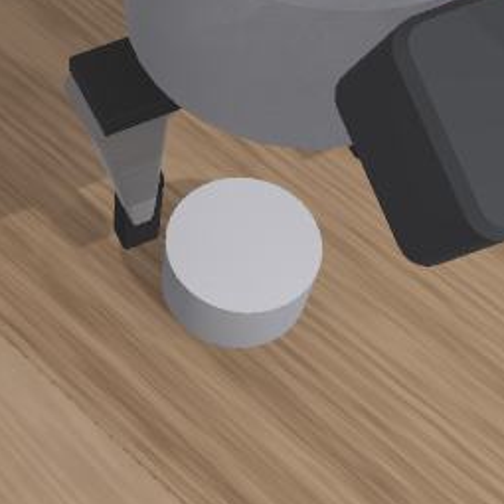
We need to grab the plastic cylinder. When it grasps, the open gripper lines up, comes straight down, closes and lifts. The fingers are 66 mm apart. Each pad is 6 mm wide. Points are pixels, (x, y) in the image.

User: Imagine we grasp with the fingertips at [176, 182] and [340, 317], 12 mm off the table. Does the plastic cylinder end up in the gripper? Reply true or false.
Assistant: true
